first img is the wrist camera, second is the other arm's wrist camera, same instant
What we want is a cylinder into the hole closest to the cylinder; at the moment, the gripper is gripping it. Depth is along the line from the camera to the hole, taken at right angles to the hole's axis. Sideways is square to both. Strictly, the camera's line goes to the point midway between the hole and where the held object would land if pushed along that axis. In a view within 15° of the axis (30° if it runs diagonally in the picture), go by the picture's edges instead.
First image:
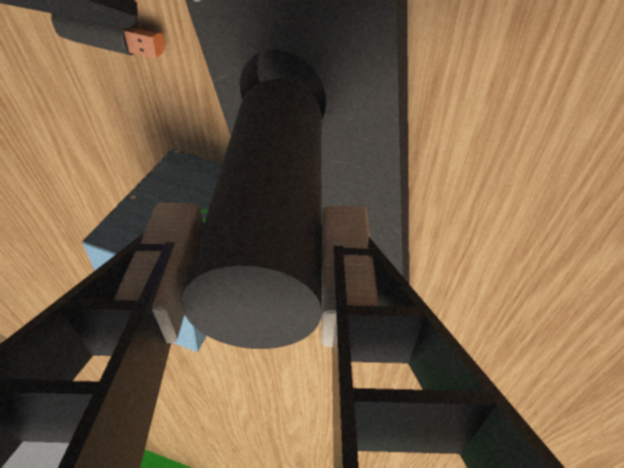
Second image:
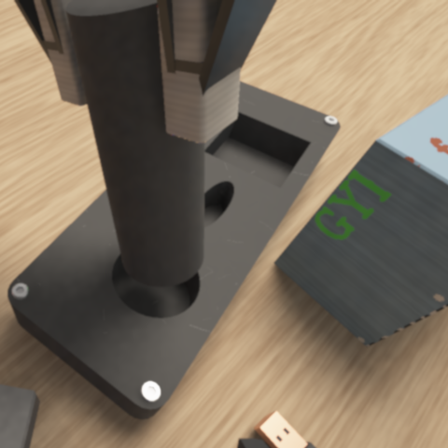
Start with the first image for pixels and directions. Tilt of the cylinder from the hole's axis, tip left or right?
Left
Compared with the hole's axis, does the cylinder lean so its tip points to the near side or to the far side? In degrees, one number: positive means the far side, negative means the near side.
+12
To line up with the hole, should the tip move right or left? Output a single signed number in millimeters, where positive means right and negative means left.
-4.0
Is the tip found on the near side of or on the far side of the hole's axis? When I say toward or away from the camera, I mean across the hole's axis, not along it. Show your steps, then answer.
The first image: tip at (280, 119), hole at (281, 97)
The second image: tip at (162, 255), hole at (155, 277)
Let g be the gap along the axis, d the offset away from the first image's camera, and s the offset to the right in the first image
s ≈ 4.0 mm
In the first image it looks 6.0 mm out along the axis: 0.57 g + 0.82 d - 0.02 s = 6.0
In the second image it looks -0.3 mm across the axis (right is positive): 0.88 d - 0.47 s = -0.3
Solving: g = 8.1 mm, d = 1.8 mm
So: Far side
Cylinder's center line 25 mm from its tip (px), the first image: (274, 161)
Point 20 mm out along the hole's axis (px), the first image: (259, 126)
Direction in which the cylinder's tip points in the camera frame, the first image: [0.03, -0.70, 0.72]
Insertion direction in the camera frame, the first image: [0.31, -0.69, 0.65]
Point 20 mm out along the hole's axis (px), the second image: (165, 246)
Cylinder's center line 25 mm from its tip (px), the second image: (155, 199)
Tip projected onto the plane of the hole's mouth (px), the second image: (158, 267)
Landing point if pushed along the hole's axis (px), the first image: (288, 108)
